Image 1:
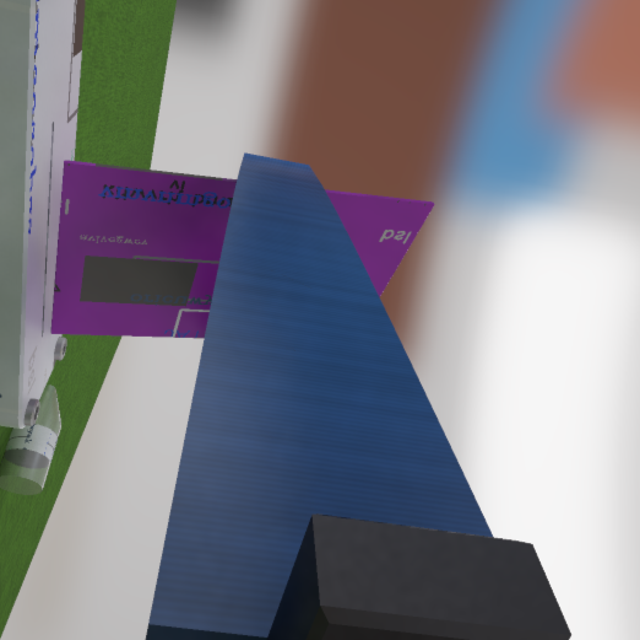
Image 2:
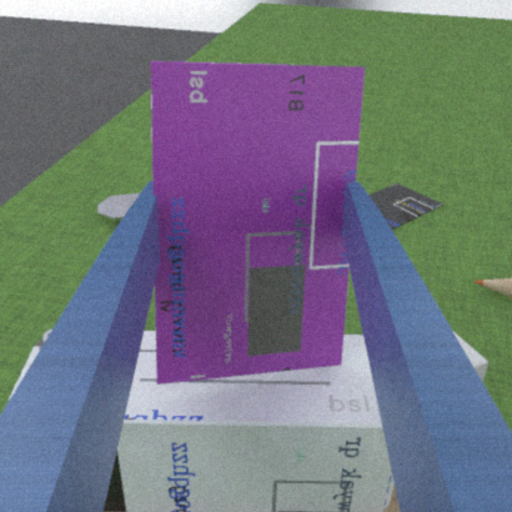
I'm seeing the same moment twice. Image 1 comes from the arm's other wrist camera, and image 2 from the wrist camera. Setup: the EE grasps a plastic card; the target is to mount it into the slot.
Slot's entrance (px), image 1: [47, 239]
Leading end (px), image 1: [56, 257]
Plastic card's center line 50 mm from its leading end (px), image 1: [264, 271]
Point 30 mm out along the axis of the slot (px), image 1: [181, 263]
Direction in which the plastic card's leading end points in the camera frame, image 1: [-0.95, -0.06, -0.32]
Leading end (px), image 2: [252, 374]
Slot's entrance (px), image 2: [235, 381]
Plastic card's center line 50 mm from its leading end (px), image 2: [257, 205]
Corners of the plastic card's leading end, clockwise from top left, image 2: [161, 382], [335, 364], [337, 366], [161, 384]
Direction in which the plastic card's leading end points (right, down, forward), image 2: [-0.03, 0.96, 0.28]
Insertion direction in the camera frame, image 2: [-0.02, 0.87, 0.50]
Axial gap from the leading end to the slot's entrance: 2.0 mm
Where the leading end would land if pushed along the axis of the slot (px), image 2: [252, 379]
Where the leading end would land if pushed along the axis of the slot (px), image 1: [47, 256]

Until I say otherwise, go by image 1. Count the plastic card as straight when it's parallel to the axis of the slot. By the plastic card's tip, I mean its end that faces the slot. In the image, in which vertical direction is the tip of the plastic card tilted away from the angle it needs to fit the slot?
Down

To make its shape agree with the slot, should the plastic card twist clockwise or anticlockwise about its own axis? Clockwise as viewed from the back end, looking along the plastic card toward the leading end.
Clockwise

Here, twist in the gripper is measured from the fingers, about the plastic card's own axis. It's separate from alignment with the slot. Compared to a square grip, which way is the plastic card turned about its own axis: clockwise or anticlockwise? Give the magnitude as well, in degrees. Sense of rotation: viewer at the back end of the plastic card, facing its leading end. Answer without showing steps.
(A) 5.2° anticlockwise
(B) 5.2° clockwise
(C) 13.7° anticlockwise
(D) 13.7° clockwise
C

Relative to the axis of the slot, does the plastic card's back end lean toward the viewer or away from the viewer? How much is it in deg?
Away, 12.2°

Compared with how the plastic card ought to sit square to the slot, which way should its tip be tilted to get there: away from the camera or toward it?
Away from the camera

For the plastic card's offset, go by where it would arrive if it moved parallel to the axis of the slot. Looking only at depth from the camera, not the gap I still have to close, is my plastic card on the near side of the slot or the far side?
It's on the far side.

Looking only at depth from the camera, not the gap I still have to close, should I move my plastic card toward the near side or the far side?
Toward the near side.

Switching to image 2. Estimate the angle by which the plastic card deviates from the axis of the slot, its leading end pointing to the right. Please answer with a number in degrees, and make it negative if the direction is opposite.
-0.9
